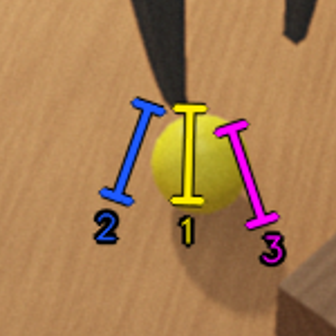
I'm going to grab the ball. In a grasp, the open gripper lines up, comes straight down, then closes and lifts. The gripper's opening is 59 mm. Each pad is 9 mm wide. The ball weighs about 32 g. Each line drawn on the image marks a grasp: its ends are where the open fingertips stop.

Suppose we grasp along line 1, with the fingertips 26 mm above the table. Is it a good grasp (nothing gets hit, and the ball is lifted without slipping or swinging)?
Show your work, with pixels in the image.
Open fingertips: [187, 200] and [190, 108]
Way in: clear.
The fingers overlap it by 21 mm from their tips.
Width at the pads: 45 mm
Once gripped, the pads press on it about 15° from head-on.
Weight: about 32 g
Center of mass: [200, 164], 6 mm horizontally from the middle of where it's gripped
The pads can hold that.
Answer: Yes
